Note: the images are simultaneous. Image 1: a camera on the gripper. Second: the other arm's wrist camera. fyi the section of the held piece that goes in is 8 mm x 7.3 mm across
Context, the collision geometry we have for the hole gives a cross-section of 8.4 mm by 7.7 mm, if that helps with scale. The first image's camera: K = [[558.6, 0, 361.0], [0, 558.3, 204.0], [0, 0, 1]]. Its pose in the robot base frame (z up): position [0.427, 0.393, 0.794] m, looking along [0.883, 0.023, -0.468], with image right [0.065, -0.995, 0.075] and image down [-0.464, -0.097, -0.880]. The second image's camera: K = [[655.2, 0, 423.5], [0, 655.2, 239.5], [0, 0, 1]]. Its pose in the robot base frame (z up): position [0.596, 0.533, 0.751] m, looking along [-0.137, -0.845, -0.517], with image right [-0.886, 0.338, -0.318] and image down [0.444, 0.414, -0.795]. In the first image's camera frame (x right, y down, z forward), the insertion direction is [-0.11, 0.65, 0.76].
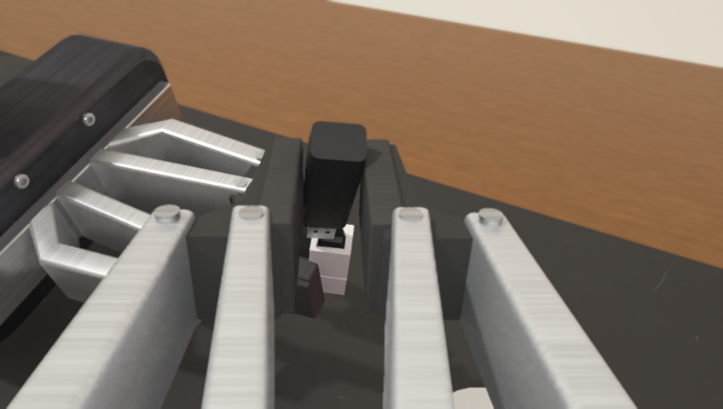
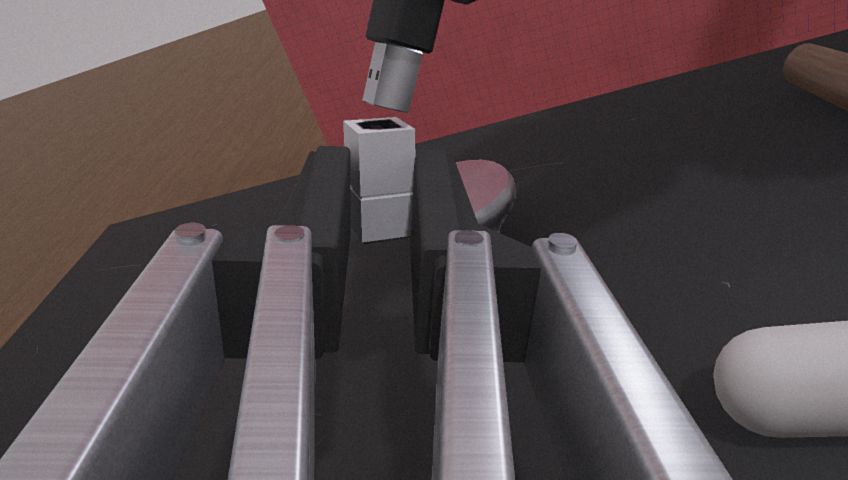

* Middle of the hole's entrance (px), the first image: x=332, y=237
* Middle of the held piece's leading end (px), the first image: x=320, y=227
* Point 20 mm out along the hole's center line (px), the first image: x=336, y=195
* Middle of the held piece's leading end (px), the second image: x=384, y=107
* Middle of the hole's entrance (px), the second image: x=378, y=124
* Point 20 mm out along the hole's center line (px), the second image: x=375, y=23
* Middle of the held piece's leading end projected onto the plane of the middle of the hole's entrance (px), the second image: x=384, y=128
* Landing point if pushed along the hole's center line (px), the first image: x=319, y=236
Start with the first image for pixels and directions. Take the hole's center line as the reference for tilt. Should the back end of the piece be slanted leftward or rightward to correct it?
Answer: It should be slanted leftward.
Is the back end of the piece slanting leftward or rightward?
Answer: It slants rightward.
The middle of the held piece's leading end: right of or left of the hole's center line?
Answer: Left
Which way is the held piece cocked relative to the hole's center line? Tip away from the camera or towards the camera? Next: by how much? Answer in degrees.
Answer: Away, 16°
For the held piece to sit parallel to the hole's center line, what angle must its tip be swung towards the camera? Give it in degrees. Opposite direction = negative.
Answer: 16
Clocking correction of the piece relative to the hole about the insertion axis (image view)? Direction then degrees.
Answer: CW 6 deg
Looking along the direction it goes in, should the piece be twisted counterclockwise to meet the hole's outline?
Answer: No.
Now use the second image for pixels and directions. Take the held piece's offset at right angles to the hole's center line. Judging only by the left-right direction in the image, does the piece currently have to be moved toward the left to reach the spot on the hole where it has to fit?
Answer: Yes
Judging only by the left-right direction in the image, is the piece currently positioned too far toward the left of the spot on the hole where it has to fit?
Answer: No
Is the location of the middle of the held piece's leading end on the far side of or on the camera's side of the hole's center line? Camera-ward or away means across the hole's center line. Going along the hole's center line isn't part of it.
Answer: Camera's side
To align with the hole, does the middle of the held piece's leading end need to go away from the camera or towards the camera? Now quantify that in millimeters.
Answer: Away, 3.7 mm
